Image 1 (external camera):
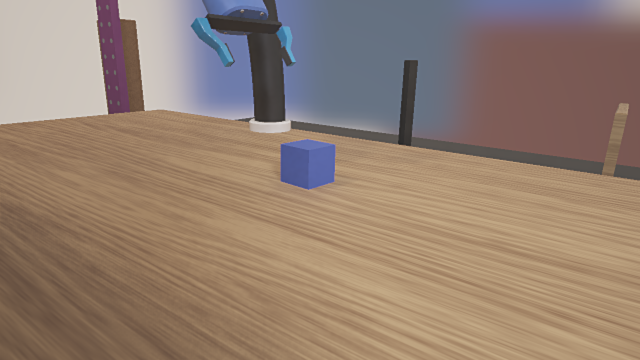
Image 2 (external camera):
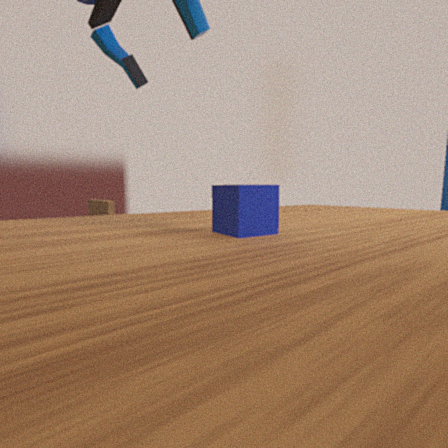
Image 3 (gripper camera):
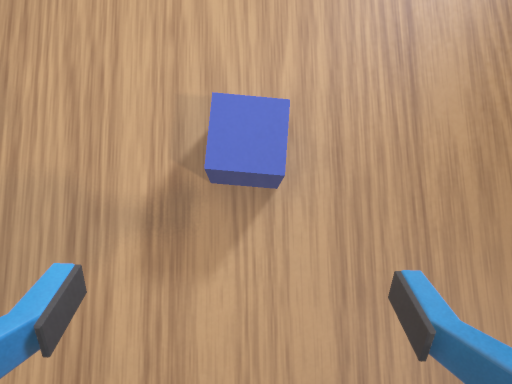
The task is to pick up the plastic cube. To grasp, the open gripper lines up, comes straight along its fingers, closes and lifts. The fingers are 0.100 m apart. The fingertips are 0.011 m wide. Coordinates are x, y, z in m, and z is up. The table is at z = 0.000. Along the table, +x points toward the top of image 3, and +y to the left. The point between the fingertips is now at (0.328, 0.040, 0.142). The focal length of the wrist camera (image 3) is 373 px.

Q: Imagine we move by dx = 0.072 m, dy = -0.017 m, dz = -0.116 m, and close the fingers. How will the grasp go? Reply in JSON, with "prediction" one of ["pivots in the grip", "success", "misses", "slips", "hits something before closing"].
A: {"prediction": "success"}
